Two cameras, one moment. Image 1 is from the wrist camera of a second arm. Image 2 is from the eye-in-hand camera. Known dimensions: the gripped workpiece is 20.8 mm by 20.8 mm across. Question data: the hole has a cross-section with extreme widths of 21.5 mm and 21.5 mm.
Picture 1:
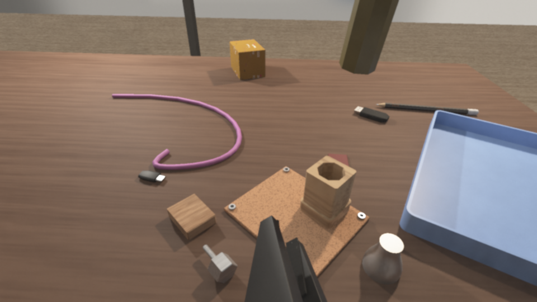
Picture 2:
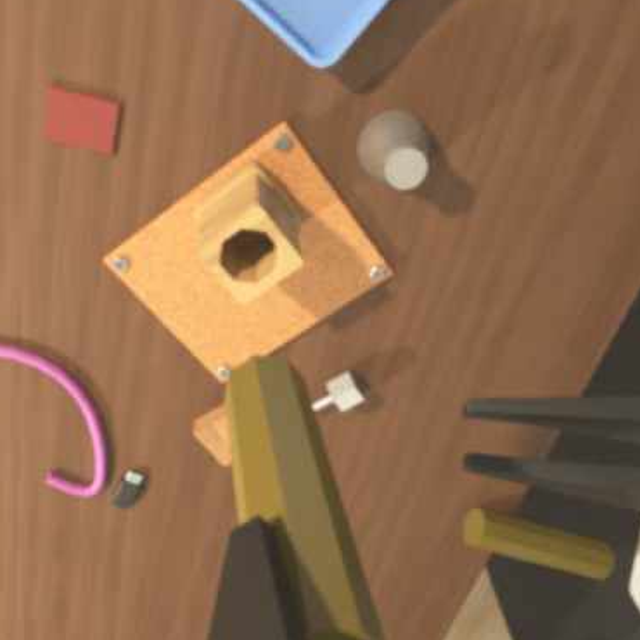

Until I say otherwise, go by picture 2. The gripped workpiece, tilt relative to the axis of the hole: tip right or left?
left

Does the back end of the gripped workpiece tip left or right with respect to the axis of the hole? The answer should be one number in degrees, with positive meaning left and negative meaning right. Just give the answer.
-5

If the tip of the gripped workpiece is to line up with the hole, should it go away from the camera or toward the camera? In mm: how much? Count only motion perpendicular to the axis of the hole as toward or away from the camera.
2.5 mm away

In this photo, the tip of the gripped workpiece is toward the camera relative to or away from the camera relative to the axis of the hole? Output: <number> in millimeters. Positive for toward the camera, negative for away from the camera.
2.5

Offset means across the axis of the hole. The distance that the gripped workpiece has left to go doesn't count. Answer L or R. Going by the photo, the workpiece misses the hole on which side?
R

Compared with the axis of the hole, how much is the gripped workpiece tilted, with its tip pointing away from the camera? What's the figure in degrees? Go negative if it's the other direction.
3

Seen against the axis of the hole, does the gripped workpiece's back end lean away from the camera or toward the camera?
toward

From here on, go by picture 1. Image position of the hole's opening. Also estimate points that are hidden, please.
(331, 171)

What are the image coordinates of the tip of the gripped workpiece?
(356, 66)

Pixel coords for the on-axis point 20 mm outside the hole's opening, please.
(335, 151)

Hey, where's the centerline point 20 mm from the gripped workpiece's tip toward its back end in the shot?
(366, 34)

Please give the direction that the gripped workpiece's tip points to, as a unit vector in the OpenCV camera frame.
[-0.08, 0.75, 0.65]

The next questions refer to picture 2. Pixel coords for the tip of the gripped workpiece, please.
(264, 389)

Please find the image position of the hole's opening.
(249, 256)

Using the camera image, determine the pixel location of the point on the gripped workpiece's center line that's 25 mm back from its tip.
(276, 445)

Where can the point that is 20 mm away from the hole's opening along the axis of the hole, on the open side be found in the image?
(250, 281)

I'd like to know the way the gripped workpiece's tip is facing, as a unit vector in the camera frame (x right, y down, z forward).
[-0.11, -0.51, 0.86]

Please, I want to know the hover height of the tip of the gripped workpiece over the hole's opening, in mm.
87.7

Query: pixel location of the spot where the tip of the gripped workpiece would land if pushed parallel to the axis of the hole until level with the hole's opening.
(257, 250)

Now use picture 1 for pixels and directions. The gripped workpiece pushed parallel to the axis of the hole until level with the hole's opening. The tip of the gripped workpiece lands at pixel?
(335, 172)
